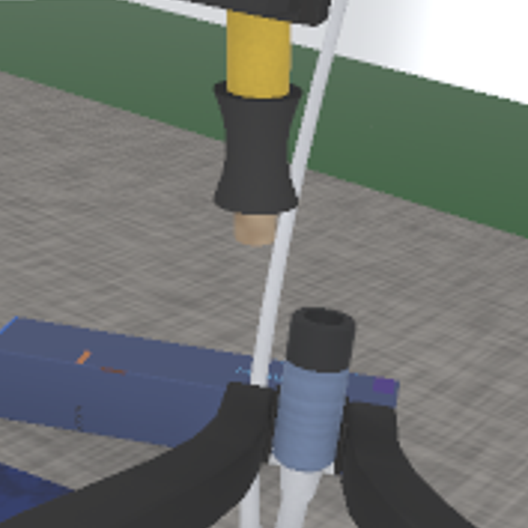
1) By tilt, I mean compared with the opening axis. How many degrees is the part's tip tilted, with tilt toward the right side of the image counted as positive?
5°

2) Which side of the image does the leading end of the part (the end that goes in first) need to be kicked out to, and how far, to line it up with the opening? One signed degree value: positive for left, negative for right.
5°

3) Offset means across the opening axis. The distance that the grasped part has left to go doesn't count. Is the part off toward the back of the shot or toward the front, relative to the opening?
Toward the back

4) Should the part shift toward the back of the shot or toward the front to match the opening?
Toward the front

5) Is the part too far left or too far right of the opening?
left

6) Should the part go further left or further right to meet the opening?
right

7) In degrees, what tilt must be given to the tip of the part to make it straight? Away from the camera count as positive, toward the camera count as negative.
-8°

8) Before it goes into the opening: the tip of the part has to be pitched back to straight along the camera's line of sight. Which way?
Toward the lens

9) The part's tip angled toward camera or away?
away
